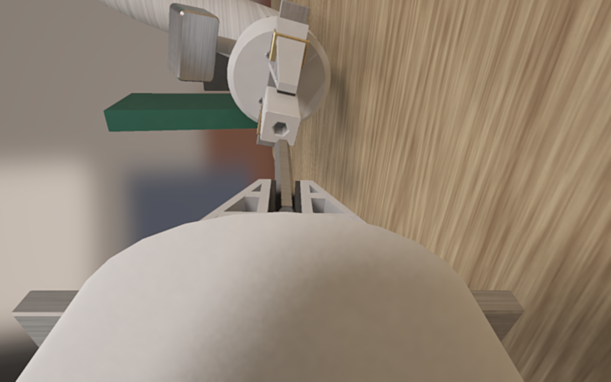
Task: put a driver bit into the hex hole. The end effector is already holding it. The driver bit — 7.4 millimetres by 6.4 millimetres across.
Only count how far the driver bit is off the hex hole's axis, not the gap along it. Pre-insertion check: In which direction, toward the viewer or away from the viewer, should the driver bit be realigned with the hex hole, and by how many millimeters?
Away from the viewer, 2 mm

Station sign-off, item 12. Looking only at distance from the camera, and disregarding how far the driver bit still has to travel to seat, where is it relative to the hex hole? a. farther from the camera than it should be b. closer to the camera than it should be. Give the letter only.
b
